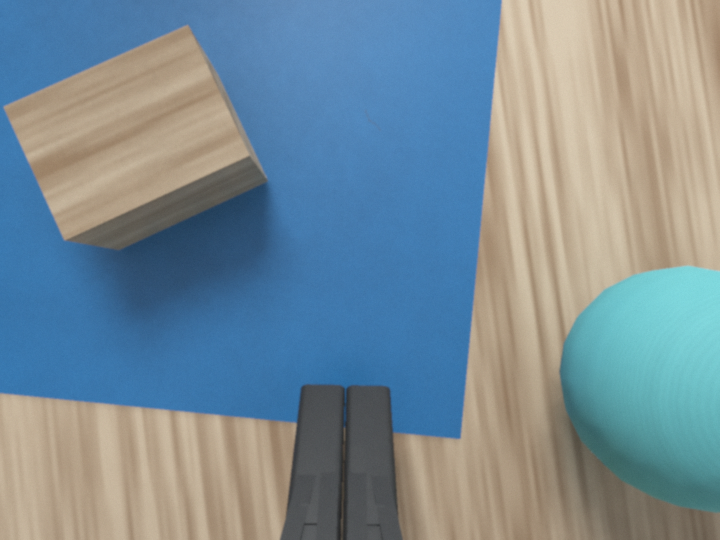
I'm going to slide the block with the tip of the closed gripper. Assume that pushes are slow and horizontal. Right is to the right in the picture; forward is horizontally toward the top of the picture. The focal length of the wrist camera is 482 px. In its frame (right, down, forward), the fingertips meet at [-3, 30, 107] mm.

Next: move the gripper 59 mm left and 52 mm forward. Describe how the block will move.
It slides, and turns clockwise by about 45° (seen from above).
